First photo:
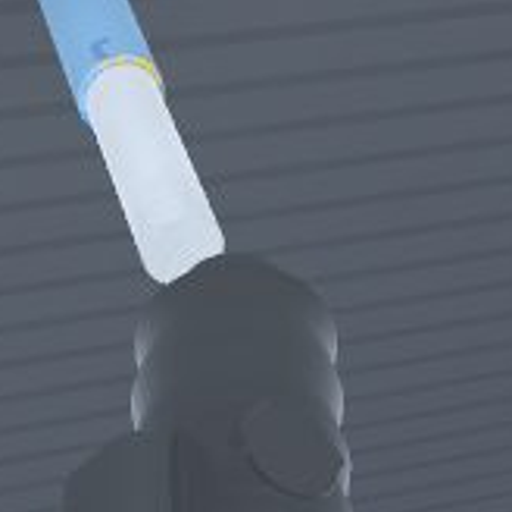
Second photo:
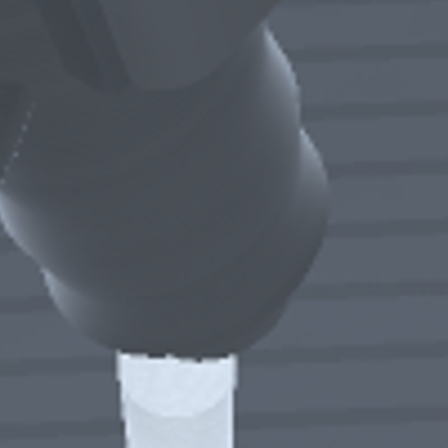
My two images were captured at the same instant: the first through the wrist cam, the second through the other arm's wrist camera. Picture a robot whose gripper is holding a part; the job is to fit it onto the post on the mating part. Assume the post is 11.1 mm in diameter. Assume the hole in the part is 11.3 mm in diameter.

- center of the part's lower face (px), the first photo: (235, 301)
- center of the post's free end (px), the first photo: (183, 251)
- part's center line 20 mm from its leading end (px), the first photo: (237, 405)
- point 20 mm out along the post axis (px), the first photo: (225, 353)
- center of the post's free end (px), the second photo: (176, 363)
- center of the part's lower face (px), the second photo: (213, 286)
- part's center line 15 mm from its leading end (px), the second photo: (161, 181)
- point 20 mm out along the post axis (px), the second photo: (171, 249)
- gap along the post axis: 12.0 mm
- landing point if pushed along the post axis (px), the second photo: (213, 352)
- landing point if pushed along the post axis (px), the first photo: (209, 241)
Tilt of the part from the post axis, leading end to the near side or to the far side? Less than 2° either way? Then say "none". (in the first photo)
far side
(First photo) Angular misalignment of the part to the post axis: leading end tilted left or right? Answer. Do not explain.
right
